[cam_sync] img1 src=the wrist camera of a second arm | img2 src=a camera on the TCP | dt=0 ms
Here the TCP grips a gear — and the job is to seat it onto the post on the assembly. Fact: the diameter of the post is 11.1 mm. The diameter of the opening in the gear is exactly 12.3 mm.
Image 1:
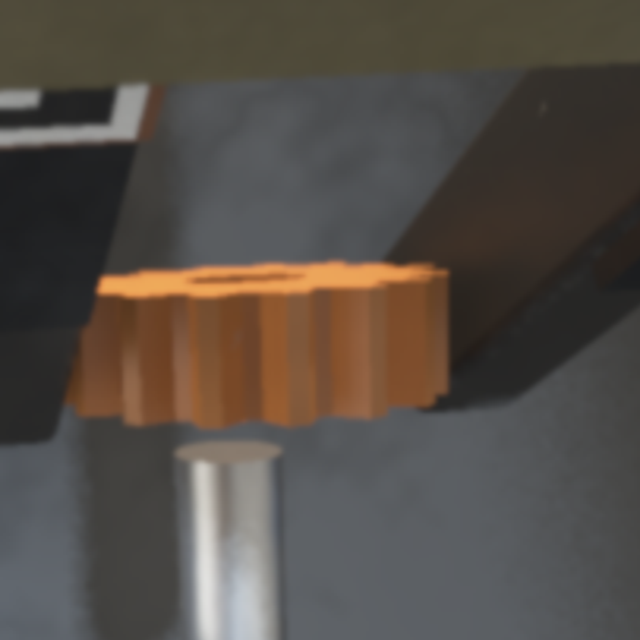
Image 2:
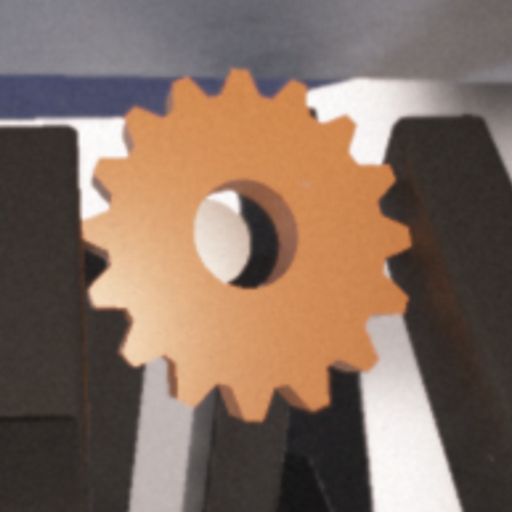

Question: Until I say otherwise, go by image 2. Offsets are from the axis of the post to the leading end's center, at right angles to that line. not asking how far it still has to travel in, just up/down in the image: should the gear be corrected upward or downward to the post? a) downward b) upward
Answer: b
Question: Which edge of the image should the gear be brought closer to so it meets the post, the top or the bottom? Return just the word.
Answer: top
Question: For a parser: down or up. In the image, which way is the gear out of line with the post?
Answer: down
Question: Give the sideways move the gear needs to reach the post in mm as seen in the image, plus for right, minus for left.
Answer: -2 mm
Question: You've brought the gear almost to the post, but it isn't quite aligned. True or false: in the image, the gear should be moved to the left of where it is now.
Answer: True
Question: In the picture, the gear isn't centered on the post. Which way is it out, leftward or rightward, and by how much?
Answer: Rightward, 2 mm
